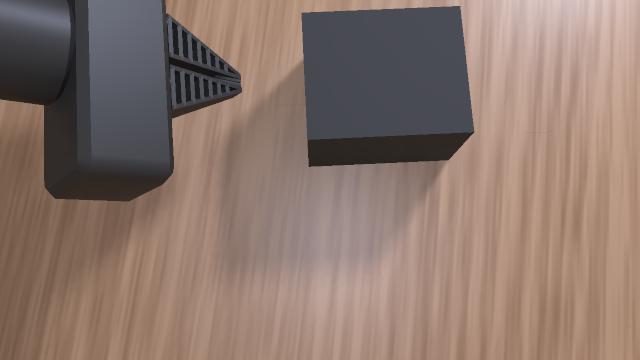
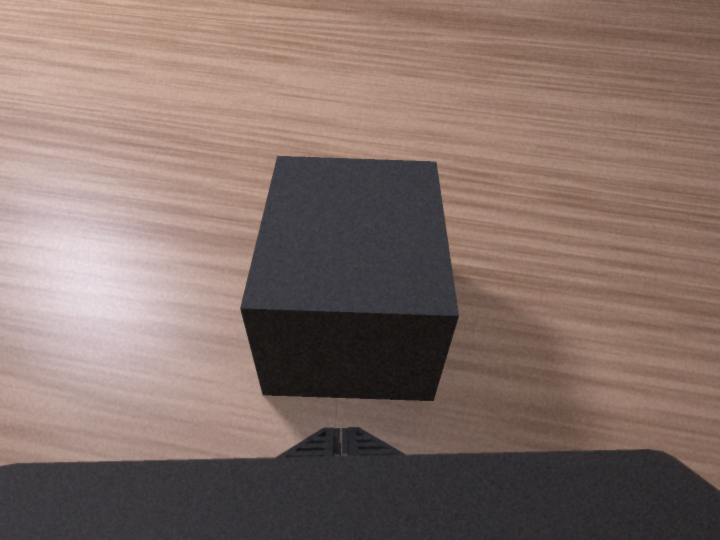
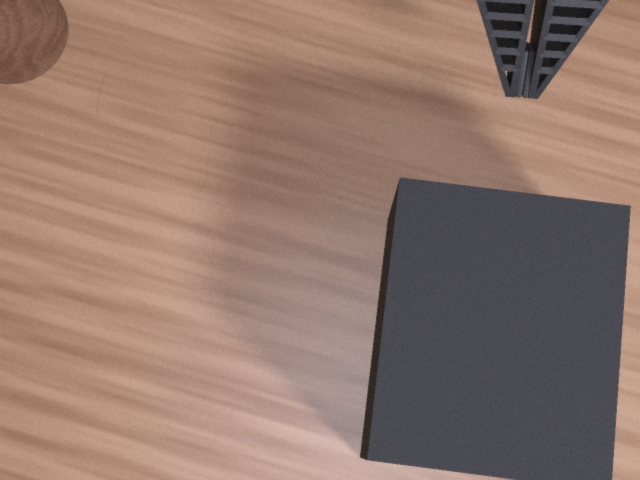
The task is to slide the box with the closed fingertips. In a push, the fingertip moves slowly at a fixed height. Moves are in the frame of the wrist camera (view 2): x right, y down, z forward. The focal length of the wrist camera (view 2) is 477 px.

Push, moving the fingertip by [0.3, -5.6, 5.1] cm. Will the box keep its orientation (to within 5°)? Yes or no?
Yes
